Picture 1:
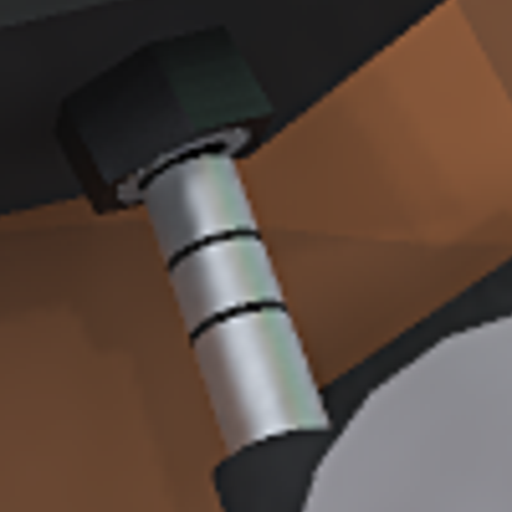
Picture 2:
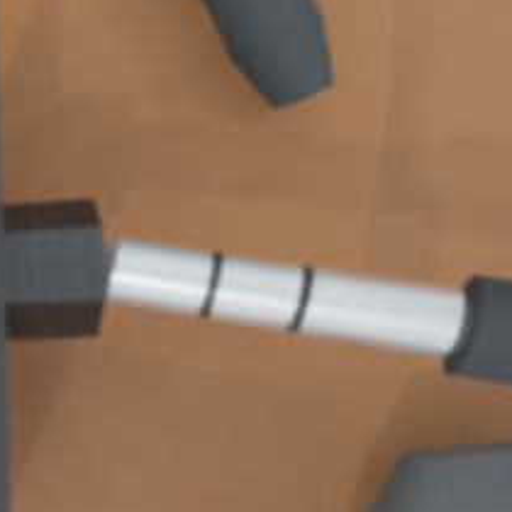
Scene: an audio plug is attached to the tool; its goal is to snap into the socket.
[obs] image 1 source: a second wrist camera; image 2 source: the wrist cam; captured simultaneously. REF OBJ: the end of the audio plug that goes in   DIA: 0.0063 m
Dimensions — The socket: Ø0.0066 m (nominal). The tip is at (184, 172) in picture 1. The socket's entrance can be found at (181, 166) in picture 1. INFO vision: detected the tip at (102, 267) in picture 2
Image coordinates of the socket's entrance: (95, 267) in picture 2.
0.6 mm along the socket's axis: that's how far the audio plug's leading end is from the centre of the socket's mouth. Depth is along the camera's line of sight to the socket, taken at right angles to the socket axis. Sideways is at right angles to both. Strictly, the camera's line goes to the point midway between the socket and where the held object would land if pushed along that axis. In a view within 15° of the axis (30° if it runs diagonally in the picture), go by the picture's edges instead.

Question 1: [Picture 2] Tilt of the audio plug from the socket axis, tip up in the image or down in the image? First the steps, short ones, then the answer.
Tip at (102, 267)
30 mm back along its center line: (462, 325)
If it were straight, that would be at (459, 250)
The difference has a component of 74.4 px down in the image
At about 10.94 px/mm, that's 74.4 / 10.94 = 6.8 mm
Its rear end leans asin(6.8 / 30) = 13° that way, so its tip points up in the image
Answer: Up
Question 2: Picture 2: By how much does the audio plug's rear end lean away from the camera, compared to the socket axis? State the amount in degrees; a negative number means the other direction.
-6
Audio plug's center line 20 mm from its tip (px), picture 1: (249, 357)
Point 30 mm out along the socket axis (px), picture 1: (341, 455)
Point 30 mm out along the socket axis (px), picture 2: (451, 250)
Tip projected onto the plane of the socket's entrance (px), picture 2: (95, 267)
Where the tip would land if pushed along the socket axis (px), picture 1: (181, 166)
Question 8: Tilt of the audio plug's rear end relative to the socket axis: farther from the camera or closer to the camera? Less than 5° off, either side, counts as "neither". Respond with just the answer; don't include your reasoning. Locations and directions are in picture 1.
Closer
